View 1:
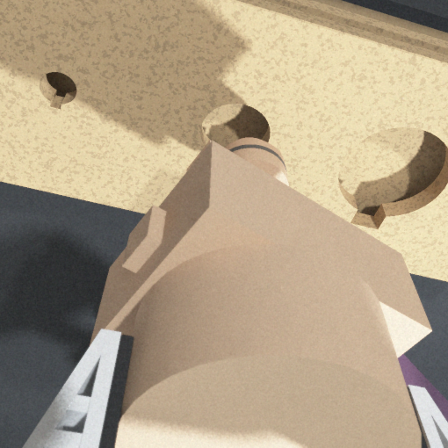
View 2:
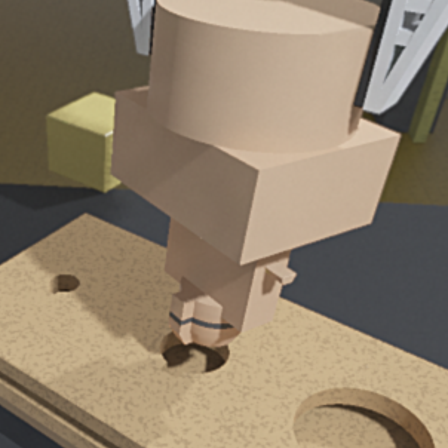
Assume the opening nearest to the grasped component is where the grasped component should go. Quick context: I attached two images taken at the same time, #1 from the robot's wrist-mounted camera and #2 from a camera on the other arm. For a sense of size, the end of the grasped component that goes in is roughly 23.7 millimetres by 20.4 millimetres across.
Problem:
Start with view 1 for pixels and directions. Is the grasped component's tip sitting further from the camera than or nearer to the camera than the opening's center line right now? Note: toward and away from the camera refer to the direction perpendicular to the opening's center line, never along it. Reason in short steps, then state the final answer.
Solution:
View 1: leading end at (248, 160), opening at (235, 133)
View 2: leading end at (209, 330), opening at (194, 349)
Let g be the gap along the axis, d the offset away from view 1's camera, and s the offset to the right in view 1
s ≈ 3.9 mm
In view 1 it looks 7.7 mm out along the axis: 0.56 g + 0.83 d - 0.02 s = 7.7
In view 2 it looks 6.1 mm out along the axis: 0.75 g - 0.65 d - 0.12 s = 6.1
Solving: g = 10.7 mm, d = 2.2 mm
Final answer: Further

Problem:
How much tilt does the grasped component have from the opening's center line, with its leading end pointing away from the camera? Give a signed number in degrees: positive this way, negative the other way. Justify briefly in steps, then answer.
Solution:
If it were straight, the grasped component would be seen about 37° from end-on
It's seen about 33° from end-on
Its rear end leans 37 - 33 = 4° nearer to the camera, so its leading end points further from the camera
Final answer: 4

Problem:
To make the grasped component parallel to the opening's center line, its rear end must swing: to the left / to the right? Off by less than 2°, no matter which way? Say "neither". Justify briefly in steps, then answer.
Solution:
Leading end at (248, 160)
50 mm back along its center line: (257, 289)
If it were straight, that would be at (253, 300)
The difference has a component of 4.1 px to the right
At about 4.72 px/mm, that's 4.1 / 4.72 = 0.9 mm
Its rear end leans asin(0.9 / 50) = 1° that way, so its leading end points to the left
Final answer: neither

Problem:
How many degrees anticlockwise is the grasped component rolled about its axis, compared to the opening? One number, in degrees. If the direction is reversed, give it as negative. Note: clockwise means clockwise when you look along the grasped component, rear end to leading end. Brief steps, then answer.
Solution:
Across its leading end, its midline runs from (227, 147) to (269, 172)
Matched to the opening, that would run from (223, 153) to (273, 166)
So it's rolled about 19° clockwise
Final answer: -19

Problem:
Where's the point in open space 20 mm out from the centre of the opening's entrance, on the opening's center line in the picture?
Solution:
(235, 174)

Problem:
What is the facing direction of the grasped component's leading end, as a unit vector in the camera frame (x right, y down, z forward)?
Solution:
[-0.02, -0.50, 0.87]

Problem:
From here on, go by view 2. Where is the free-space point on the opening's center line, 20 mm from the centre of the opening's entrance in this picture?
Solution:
(201, 297)

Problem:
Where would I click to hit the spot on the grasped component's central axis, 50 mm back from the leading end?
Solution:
(239, 164)

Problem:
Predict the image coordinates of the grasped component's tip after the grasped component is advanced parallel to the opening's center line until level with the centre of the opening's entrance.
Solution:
(205, 357)

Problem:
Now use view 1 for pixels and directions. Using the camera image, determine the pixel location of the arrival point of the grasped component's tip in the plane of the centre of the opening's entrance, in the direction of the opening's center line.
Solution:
(248, 139)

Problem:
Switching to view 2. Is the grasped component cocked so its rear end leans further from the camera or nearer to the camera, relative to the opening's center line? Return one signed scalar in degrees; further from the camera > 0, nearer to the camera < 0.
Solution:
4

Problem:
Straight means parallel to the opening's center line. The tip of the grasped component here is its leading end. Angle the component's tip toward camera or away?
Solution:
away
